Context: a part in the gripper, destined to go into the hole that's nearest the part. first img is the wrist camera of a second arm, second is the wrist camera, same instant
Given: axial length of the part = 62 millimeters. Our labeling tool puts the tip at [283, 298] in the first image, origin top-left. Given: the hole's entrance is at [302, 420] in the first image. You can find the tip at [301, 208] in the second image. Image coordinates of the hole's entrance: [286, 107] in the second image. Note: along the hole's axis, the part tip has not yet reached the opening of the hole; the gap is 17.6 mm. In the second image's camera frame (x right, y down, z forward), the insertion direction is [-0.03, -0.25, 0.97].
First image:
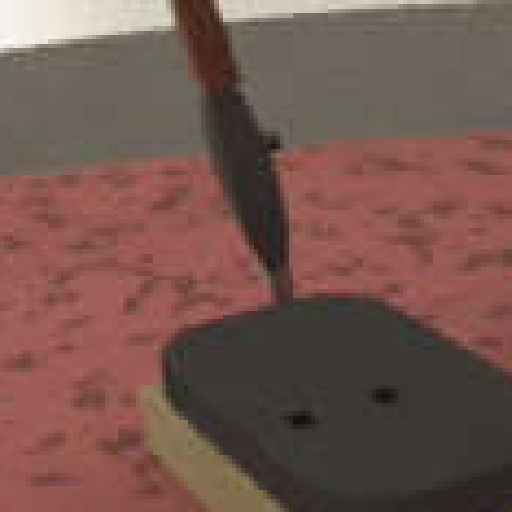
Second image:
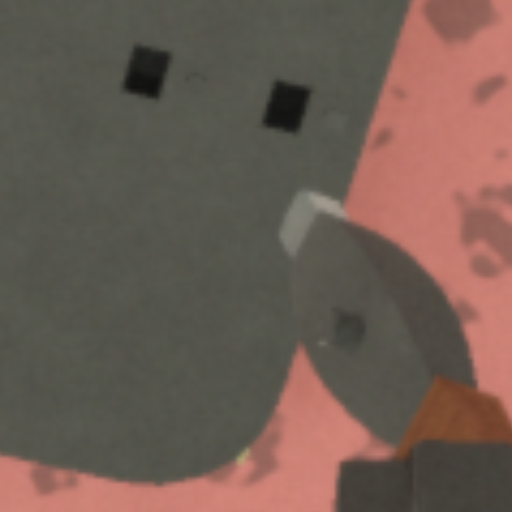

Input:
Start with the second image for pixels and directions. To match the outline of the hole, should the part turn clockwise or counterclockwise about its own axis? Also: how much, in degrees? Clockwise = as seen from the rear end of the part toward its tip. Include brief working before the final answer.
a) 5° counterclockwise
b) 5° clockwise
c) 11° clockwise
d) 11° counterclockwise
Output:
Across its tip, its midline runs from [294, 221] to [308, 194]
Matched to the hole, that would run from [297, 222] to [305, 194]
So it's rolled about 11° clockwise
Answer: d
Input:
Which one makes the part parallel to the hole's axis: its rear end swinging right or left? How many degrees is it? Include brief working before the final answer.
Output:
Tip at [301, 208]
30 mm back along its center line: [434, 418]
If it were straight, that would be at [340, 426]
The difference has a component of 94.2 px right
At about 15.88 px/mm, that's 94.2 / 15.88 = 5.9 mm
Its rear end leans asin(5.9 / 30) = 11° that way, so its tip points left
Answer: Left, 11°
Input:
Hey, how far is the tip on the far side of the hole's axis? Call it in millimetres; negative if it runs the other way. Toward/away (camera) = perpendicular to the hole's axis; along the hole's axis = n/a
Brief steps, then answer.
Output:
The second image: tip at [301, 208], hole at [286, 107]
The first image: tip at [283, 298], hole at [302, 420]
Let g be the gap along the axis, d the offset away from the second image's camera, and s the offset to the right in the second image
s ≈ -0.3 mm
In the second image it looks 8.2 mm out along the axis: 0.4 g + 0.92 d = 8.2
In the first image it looks 16.2 mm out along the axis: 0.9 g + 0.28 d - 0.34 s = 16.2
Solving: g = 17.5 mm, d = 1.3 mm
Answer: 1.3
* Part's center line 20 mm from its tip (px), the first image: [243, 163]
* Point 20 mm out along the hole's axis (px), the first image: [287, 283]
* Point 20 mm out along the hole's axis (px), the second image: [305, 207]
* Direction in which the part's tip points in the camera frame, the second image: [-0.22, -0.24, 0.94]
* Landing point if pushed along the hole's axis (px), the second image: [285, 120]
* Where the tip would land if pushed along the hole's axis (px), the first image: [295, 417]
